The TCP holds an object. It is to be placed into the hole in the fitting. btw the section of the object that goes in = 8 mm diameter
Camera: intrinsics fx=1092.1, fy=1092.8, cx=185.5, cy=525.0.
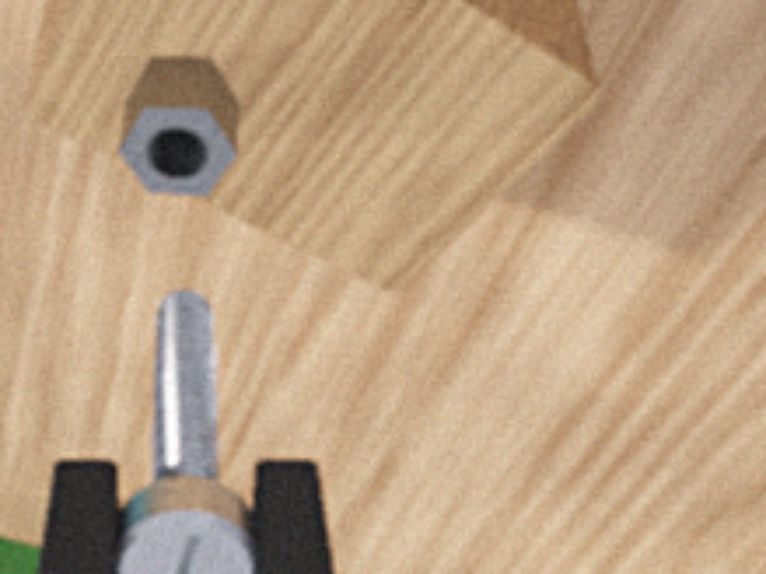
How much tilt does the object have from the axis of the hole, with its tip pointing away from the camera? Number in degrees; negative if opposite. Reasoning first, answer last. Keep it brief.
If it were straight, the object would be seen about 46° from end-on
It's seen about 30° from end-on
Its tail end leans 46 - 30 = 16° toward the camera, so its tip points away from the camera
=> 16
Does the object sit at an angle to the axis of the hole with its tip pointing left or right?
left
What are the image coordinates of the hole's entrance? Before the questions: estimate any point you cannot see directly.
(177, 153)
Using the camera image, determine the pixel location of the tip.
(184, 312)
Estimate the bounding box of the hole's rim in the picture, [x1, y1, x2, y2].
[146, 127, 208, 178]
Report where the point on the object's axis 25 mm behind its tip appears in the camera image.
(185, 414)
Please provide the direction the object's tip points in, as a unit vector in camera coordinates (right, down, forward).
[0.00, -0.65, 0.76]
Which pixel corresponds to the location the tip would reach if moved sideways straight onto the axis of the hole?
(163, 295)
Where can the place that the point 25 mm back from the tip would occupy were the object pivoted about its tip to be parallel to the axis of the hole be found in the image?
(172, 454)
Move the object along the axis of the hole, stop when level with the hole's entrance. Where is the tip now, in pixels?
(196, 171)
